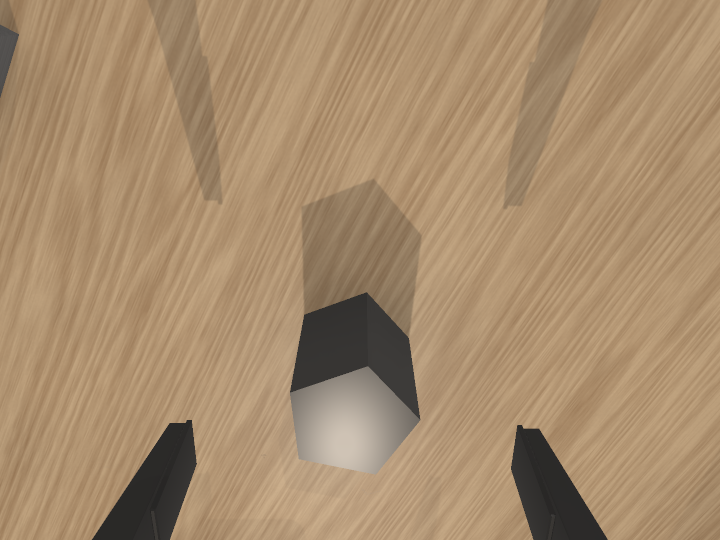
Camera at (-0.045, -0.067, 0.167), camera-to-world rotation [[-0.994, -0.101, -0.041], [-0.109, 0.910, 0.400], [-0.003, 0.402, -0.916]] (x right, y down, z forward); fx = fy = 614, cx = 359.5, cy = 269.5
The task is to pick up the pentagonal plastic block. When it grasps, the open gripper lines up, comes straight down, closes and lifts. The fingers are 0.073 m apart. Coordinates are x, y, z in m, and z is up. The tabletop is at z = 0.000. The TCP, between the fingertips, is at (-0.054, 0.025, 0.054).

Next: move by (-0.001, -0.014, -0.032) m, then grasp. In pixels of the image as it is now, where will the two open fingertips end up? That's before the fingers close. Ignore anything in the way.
(227, 321) and (499, 325)

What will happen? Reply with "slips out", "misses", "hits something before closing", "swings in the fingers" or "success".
slips out

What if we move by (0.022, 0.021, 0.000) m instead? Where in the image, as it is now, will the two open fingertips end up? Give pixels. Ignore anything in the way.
(103, 504) and (406, 509)

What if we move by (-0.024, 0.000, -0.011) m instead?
(305, 420) and (600, 425)

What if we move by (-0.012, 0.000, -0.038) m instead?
(269, 358) and (524, 362)

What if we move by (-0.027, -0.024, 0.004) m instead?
(319, 372) and (669, 378)

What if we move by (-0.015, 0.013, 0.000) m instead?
(256, 490) and (563, 494)

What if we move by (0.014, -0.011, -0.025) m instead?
(165, 338) and (448, 343)
